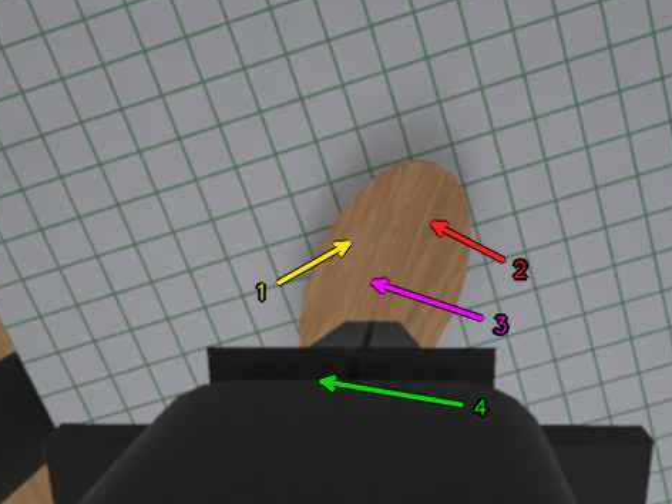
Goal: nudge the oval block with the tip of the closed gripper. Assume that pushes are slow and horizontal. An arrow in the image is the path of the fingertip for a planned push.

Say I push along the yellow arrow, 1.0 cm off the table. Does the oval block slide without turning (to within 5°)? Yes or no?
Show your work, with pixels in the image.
The push goes from [279, 282] to [348, 243].
In the image, it goes mostly right.
The center of mass is at [384, 285].
The push's line passes above the center of mass.
Pushing right, above the center of mass, turns it clockwise.
Answer: No
